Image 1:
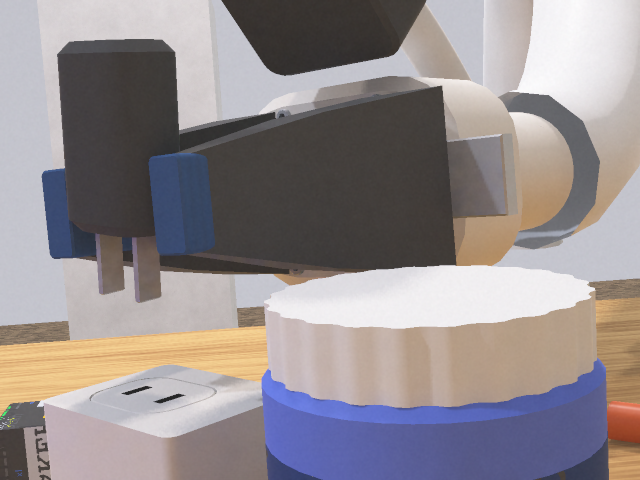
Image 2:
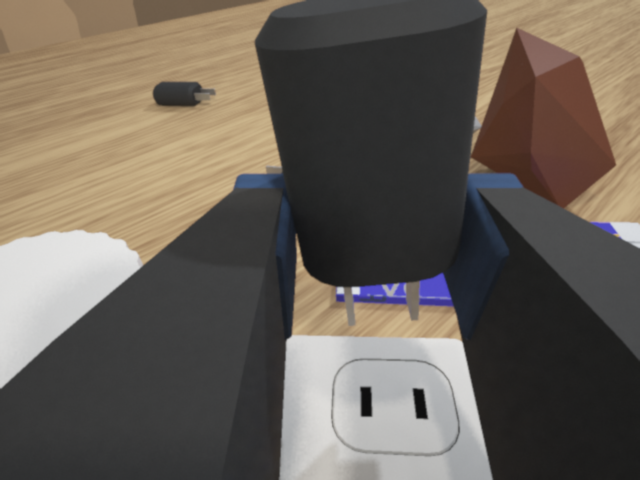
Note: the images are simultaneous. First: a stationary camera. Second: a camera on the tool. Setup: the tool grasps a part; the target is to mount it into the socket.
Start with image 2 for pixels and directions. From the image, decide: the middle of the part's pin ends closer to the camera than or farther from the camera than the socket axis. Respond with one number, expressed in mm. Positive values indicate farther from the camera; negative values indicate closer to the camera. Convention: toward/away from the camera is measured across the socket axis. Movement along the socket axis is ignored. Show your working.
Image 2: lower end at [381, 312], socket at [392, 402]
Image 1: lower end at [130, 296], socket at [153, 394]
Let g be the gap along the axis, d the offset away from image 2's camera, and s the offset to the right in image 2
s ≈ -4.3 mm
In image 2 it looks 16.9 mm out along the axis: 0.47 g + 0.88 d + 0.04 s = 16.9
In image 1 it looks 22.6 mm out along the axis: 0.96 g - 0.12 d + 0.24 s = 22.6
Solving: g = 25.3 mm, d = 5.9 mm
Answer: 5.9

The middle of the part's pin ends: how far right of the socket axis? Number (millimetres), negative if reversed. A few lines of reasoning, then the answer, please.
Lower end at [381, 312], socket at [392, 402]
Gap along the axis ≈ 25.2 mm
Pushed straight in, it lands at [377, 377]
Its miss has a component of 18.0 px left
Scale that way ≈ 4.16 px/mm
Offset = 18.0 / 4.16 = 4.3 mm
Answer: -4.3

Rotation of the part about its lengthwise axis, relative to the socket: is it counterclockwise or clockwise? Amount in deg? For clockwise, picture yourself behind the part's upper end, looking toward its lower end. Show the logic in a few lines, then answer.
Across its lower end, its midline runs from [347, 315] to [415, 309]
Matched to the socket, that would run from [347, 313] to [415, 311]
So it's rolled about 4° counterclockwise
Answer: Counterclockwise, 4 degrees

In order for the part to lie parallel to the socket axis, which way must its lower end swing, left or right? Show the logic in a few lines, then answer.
Lower end at [381, 312]
50 mm back along its center line: [367, 60]
If it were straight, that would be at [397, 59]
The difference has a component of 30.2 px left
At about 7.81 px/mm, that's 30.2 / 7.81 = 3.9 mm
Its upper end leans asin(3.9 / 50) = 4° that way, so its lower end points right
Answer: Left
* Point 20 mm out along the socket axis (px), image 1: [145, 312]
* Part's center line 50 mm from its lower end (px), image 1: [117, 73]
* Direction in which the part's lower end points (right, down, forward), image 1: [0.02, 0.98, 0.19]
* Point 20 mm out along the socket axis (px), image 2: [398, 353]
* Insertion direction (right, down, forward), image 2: [0.06, 0.77, 0.64]
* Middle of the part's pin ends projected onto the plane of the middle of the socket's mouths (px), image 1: [139, 403]

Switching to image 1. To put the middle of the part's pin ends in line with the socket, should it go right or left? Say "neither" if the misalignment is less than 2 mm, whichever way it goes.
Right

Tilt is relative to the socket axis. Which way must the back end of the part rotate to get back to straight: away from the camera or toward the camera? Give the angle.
Away from the camera, 4°
